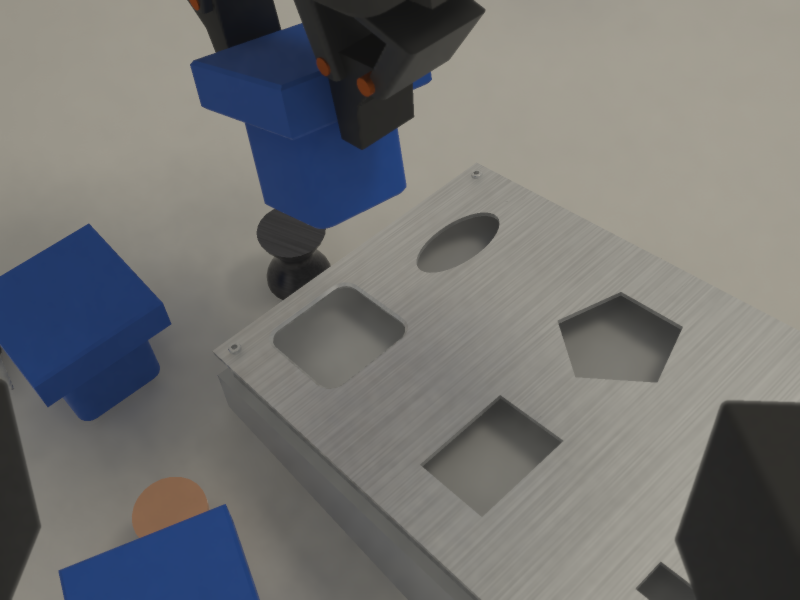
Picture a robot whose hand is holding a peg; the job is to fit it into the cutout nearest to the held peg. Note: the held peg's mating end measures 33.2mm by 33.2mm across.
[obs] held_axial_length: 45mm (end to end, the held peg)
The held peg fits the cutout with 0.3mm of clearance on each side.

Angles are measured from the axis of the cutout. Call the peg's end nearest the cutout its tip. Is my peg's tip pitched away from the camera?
No.

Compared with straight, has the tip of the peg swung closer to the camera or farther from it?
closer

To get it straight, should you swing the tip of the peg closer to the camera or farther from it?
farther

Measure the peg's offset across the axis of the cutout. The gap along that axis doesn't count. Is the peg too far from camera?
Yes

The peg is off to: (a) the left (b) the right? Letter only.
b

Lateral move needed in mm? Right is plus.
-10.7 mm

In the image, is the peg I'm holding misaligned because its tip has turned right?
No

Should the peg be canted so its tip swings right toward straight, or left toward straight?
Right

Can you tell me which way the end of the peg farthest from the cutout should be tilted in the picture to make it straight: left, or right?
Left
